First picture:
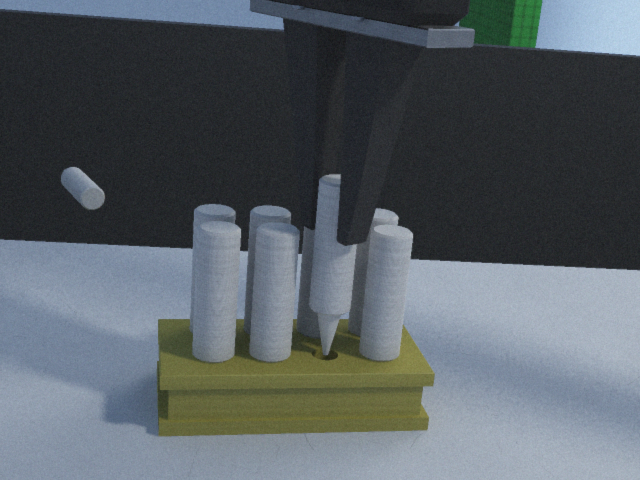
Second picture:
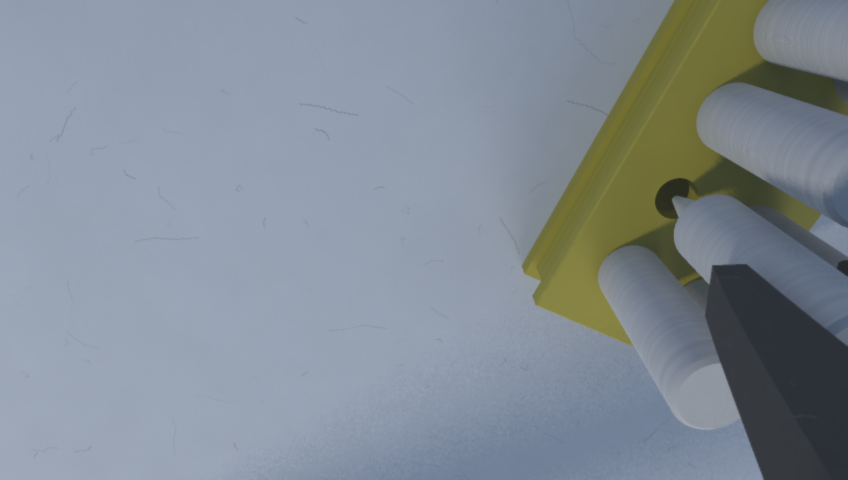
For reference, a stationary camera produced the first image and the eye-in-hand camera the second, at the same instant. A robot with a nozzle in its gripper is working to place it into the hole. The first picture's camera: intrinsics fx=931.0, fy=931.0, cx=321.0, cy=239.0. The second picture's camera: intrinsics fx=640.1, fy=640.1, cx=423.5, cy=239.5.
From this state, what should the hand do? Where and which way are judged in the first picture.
It's lined up and straight, so guide it straight in.
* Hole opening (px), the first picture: (324, 354)
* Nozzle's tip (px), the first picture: (325, 354)
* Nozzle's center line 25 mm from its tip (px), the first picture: (330, 297)
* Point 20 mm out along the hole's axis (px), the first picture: (328, 309)
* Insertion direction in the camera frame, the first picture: [-0.08, 0.95, 0.31]
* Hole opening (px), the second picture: (676, 198)
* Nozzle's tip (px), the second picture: (676, 199)
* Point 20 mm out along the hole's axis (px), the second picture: (710, 227)
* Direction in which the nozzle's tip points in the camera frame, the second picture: [-0.01, -0.38, 0.93]
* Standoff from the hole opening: 0.2 mm
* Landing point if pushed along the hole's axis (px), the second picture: (676, 199)
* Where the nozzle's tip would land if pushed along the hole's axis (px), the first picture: (325, 354)
